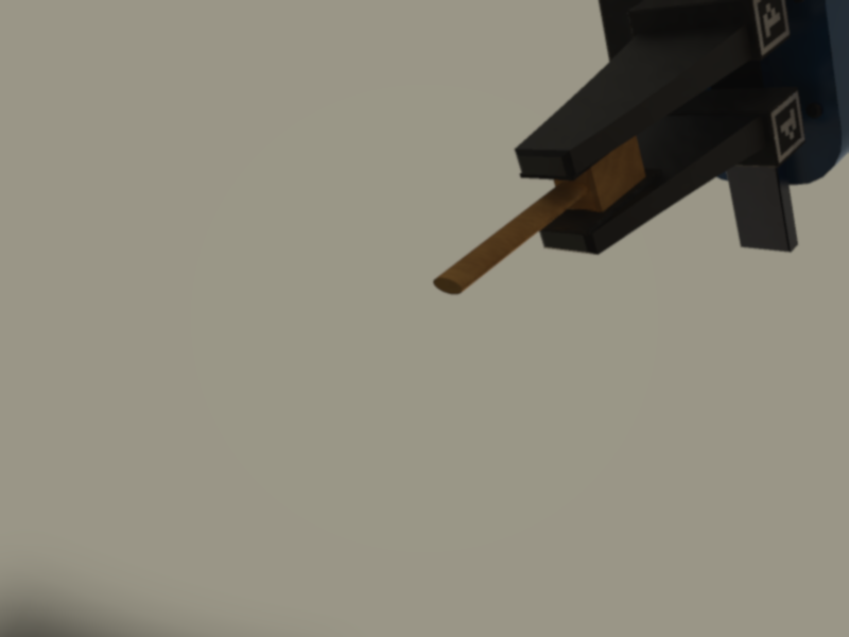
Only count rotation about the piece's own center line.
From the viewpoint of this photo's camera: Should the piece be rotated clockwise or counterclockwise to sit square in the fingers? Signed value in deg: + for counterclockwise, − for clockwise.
0
